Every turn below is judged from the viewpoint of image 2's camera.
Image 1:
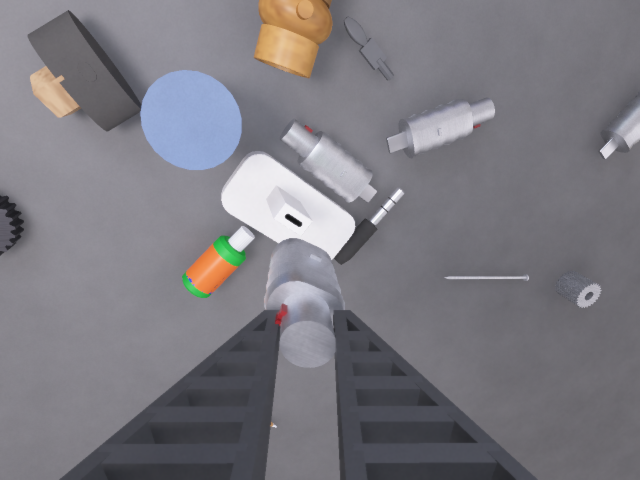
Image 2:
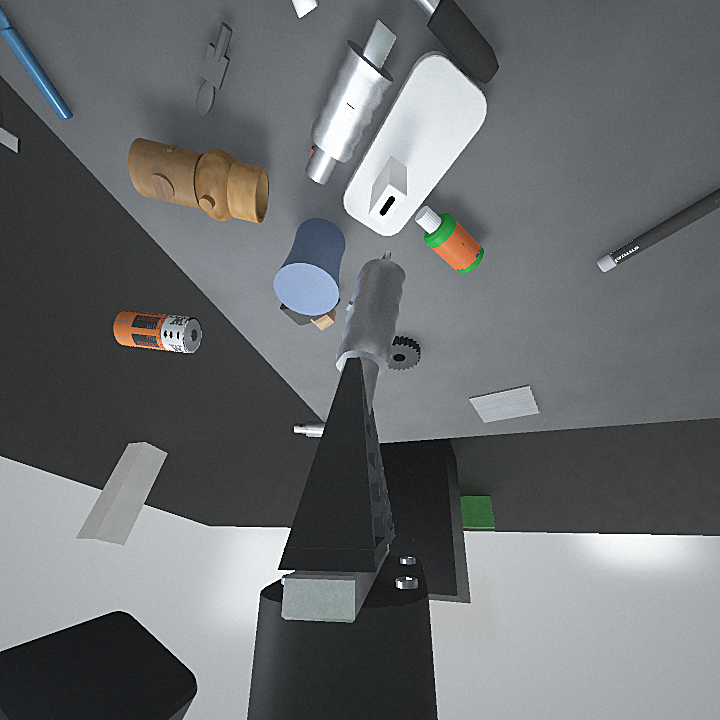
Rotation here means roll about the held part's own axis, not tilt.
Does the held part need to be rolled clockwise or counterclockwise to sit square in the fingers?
counterclockwise
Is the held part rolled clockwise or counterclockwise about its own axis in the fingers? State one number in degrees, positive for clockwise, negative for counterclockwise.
26.8
